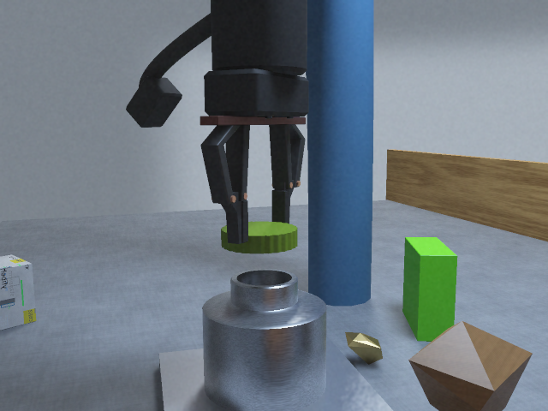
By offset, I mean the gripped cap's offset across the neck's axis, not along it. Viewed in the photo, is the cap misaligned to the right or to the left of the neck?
Left
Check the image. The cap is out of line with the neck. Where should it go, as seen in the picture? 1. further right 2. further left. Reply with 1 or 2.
1
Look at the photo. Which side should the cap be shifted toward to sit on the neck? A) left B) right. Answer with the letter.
B
